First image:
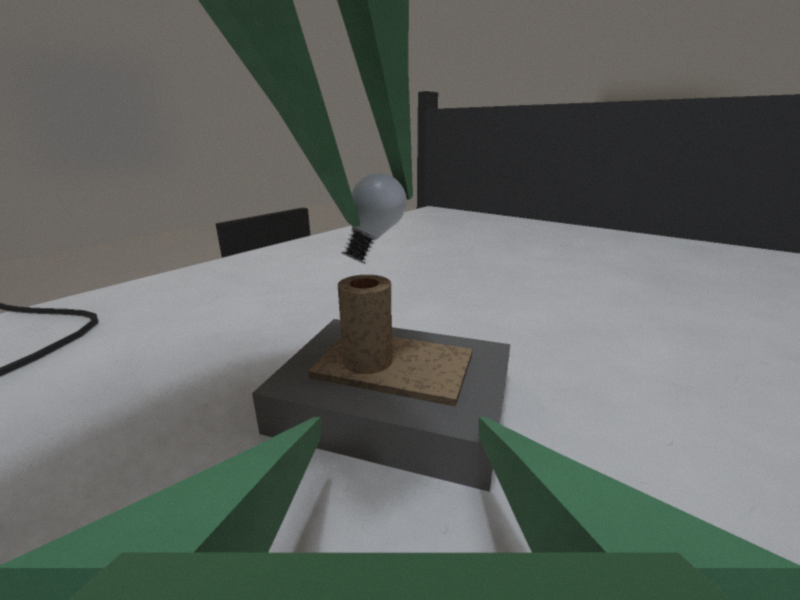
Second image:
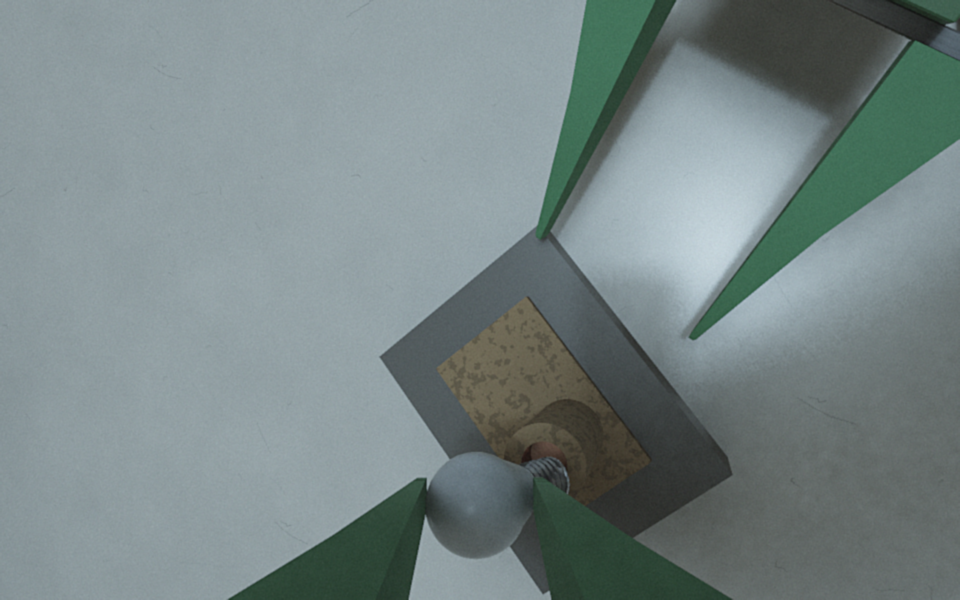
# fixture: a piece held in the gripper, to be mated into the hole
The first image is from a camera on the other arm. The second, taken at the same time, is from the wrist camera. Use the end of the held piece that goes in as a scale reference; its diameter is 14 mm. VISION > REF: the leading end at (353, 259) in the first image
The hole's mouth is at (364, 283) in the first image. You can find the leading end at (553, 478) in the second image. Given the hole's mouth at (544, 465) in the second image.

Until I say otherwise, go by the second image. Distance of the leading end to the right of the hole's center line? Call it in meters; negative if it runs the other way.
0.0059
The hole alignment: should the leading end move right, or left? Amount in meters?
0.0059 m left
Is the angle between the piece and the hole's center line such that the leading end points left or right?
right
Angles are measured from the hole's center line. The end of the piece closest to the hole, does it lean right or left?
It leans right.
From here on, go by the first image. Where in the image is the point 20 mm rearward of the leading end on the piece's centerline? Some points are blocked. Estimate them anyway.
(369, 222)
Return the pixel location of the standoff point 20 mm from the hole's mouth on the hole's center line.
(362, 245)
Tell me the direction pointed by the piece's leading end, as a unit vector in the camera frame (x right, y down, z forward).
[-0.41, 0.91, 0.04]
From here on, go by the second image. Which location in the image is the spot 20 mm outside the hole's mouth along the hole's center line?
(530, 483)
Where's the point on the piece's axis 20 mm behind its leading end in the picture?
(505, 494)
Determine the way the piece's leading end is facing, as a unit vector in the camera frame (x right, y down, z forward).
[0.76, -0.04, 0.65]
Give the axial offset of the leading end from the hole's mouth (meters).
0.0142
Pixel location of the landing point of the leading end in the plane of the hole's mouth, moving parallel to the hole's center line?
(562, 465)
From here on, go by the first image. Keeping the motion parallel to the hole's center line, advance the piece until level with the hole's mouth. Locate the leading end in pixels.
(354, 285)
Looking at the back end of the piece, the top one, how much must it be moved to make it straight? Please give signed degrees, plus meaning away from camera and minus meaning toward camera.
-17°
